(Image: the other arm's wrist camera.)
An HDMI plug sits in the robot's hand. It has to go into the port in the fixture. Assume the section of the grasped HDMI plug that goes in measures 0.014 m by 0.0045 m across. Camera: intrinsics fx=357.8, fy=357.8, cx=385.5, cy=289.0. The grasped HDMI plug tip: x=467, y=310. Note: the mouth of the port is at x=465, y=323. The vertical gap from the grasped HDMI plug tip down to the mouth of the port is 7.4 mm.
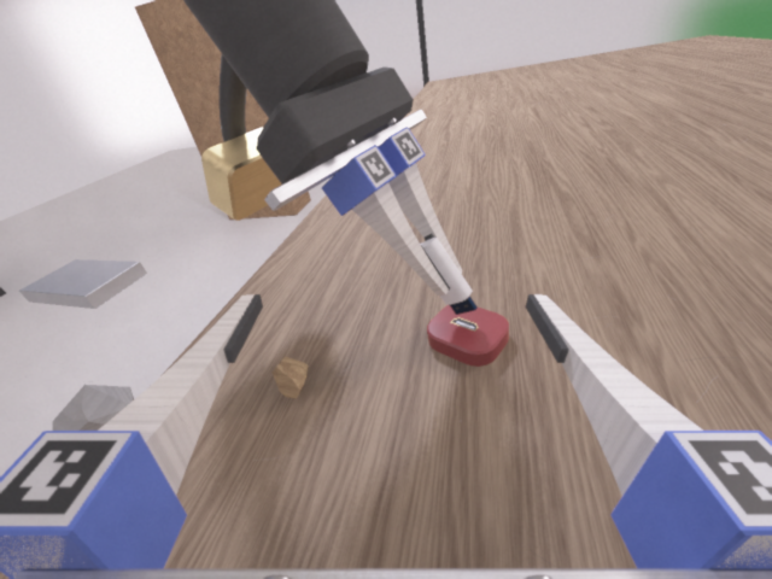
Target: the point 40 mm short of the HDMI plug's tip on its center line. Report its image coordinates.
x=428, y=252
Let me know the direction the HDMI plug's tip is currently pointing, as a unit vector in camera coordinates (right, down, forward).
[0.58, 0.79, 0.22]
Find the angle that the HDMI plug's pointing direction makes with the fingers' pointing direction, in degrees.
0.0 deg
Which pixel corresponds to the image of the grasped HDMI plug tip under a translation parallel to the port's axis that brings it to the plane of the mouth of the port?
x=467, y=320
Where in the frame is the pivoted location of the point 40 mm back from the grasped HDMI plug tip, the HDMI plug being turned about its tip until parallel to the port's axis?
x=464, y=247
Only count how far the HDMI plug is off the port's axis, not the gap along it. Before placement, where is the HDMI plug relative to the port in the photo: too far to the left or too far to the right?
It's too far to the right.
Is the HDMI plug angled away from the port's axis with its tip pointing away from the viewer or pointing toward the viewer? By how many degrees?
toward, 13.1 deg
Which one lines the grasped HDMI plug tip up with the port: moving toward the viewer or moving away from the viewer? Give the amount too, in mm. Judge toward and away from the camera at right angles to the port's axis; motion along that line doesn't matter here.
toward, 2.5 mm
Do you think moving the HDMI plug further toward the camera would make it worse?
No
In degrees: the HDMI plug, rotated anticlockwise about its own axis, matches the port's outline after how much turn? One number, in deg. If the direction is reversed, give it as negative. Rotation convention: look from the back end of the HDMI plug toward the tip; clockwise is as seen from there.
-5.6
